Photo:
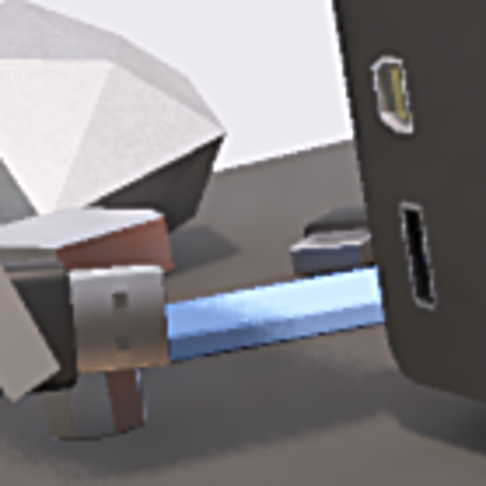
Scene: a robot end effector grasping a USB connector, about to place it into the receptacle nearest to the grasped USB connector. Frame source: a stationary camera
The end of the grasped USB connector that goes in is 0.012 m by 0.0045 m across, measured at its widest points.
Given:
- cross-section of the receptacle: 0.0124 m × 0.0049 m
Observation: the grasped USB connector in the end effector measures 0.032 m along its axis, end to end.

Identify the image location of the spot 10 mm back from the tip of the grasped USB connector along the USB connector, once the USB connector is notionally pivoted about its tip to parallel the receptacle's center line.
[85, 332]
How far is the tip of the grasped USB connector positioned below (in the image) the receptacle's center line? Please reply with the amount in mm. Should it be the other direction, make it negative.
0.1
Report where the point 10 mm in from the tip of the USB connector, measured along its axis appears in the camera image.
[81, 322]
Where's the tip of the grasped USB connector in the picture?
[161, 314]
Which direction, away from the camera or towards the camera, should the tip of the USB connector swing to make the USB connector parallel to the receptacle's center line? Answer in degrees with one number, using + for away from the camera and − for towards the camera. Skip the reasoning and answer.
4
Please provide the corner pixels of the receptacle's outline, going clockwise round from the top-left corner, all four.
[402, 206], [419, 210], [434, 304], [417, 300]
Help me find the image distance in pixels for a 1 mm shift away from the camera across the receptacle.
3.3
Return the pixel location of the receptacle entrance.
[418, 255]
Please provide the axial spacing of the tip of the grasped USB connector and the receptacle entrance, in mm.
35.8
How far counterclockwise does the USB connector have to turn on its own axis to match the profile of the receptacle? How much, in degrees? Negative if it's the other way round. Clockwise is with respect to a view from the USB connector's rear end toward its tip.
0
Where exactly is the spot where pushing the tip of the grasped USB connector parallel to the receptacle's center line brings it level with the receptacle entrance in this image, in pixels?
[422, 256]
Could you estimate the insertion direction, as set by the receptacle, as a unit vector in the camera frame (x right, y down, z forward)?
[0.80, -0.26, 0.54]
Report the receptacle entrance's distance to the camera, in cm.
47.8 cm
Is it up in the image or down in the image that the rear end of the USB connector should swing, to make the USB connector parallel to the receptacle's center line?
down
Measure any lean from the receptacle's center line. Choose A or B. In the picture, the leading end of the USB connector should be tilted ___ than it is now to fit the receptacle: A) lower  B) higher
B
